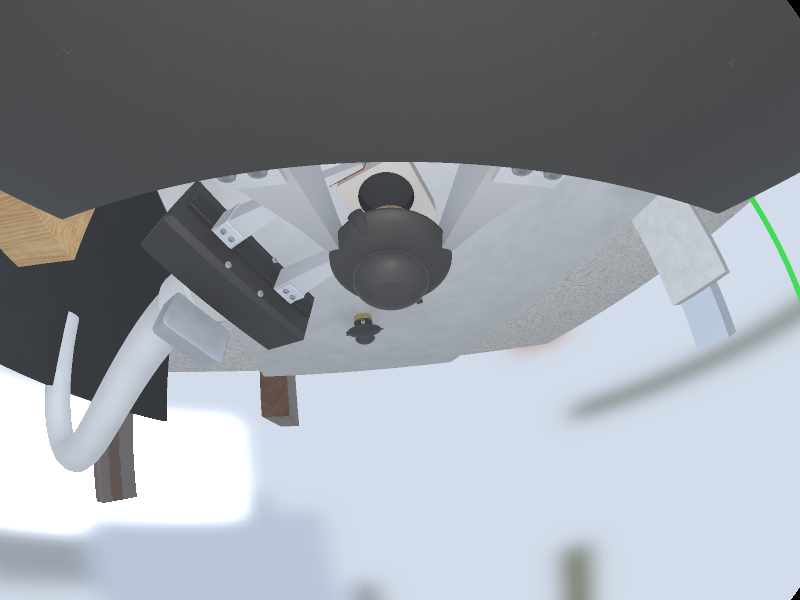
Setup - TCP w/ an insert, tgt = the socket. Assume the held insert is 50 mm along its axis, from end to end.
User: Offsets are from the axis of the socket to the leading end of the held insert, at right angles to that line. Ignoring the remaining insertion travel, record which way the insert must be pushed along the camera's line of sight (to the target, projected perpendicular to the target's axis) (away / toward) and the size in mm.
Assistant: Toward, 11.3 mm

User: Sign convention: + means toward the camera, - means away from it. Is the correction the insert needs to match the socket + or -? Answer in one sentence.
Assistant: The correction is +.

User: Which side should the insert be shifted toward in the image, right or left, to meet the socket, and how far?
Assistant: Left, 2.2 mm

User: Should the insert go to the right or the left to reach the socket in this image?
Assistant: The left
